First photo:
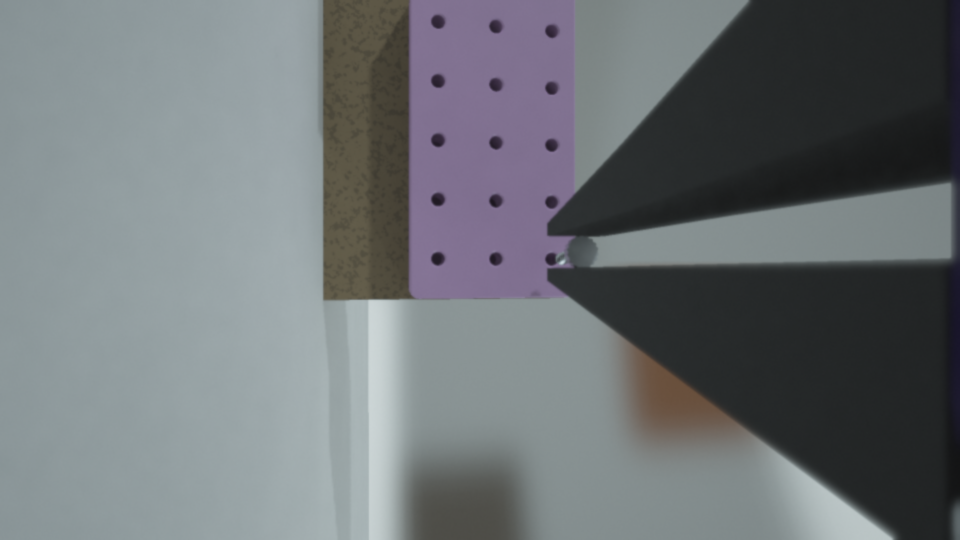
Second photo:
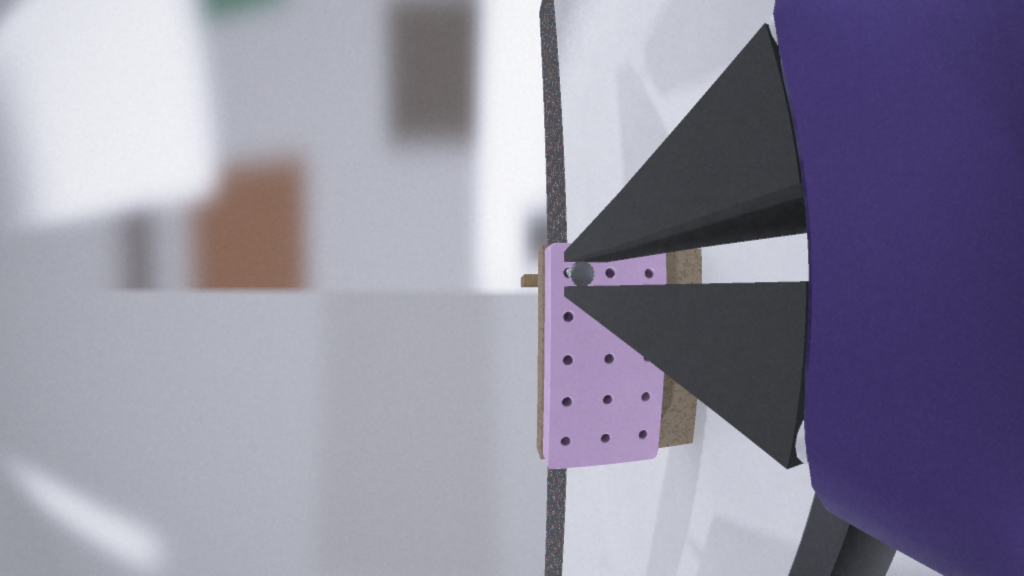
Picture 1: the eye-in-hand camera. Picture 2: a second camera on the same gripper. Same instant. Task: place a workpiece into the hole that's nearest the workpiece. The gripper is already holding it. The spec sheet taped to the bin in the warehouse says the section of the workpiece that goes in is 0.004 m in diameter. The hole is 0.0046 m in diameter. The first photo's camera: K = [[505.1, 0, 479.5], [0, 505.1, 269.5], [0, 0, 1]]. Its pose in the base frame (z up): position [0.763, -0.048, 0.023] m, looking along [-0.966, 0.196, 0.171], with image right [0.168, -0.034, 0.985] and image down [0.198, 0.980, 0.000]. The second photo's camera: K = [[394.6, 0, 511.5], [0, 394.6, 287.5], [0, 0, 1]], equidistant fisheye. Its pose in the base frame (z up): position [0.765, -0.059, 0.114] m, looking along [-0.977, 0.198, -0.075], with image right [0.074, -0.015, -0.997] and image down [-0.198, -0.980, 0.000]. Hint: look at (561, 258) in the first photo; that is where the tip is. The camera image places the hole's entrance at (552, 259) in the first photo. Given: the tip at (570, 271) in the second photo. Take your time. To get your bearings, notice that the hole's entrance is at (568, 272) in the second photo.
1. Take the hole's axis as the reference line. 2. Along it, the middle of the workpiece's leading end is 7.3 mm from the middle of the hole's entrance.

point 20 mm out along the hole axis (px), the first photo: (572, 257)
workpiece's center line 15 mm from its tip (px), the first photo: (577, 253)
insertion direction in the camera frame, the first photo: [-0.17, 0.00, 0.99]
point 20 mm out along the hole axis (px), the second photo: (580, 270)
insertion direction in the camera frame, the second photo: [-0.08, 0.00, 1.00]
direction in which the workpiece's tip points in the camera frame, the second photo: [-0.08, -0.08, 0.99]
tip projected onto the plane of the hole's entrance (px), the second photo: (567, 272)
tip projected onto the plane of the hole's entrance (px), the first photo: (554, 259)
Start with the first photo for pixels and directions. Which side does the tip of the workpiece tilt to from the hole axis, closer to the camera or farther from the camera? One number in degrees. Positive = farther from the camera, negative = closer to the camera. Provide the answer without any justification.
0
